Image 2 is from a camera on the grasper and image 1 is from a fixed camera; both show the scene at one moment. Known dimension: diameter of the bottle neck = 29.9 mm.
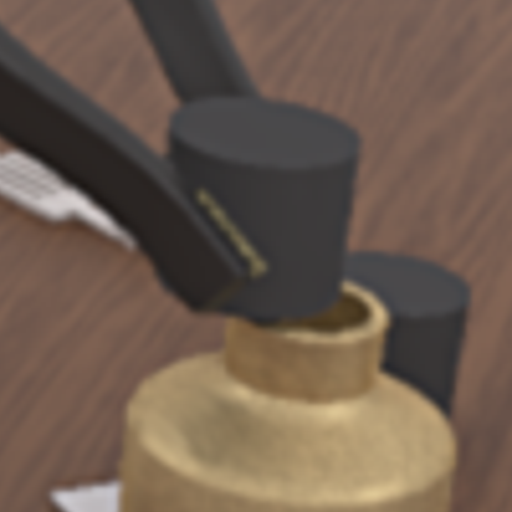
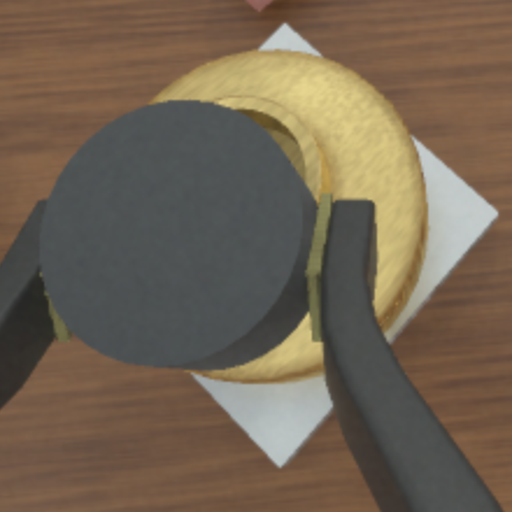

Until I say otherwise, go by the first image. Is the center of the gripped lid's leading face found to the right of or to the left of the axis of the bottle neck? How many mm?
12.0 mm left

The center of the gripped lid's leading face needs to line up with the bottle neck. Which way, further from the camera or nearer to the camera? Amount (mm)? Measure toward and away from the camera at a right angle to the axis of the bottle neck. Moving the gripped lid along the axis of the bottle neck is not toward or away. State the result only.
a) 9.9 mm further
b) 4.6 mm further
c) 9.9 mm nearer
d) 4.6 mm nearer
d

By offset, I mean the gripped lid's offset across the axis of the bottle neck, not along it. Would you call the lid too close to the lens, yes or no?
No

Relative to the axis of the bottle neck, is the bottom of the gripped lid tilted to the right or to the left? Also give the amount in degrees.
0°
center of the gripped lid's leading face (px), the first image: (247, 282)
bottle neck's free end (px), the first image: (308, 305)
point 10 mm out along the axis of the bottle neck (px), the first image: (315, 254)
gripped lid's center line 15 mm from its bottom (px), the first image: (256, 206)
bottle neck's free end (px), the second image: (234, 177)
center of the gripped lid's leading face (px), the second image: (218, 254)
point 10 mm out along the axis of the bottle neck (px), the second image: (221, 165)
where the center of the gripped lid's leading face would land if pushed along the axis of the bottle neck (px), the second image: (220, 254)
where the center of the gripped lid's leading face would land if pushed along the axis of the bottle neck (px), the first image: (247, 287)

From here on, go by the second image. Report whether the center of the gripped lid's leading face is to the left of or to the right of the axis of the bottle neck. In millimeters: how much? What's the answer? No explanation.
1.2 mm left

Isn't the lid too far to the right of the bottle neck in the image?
No
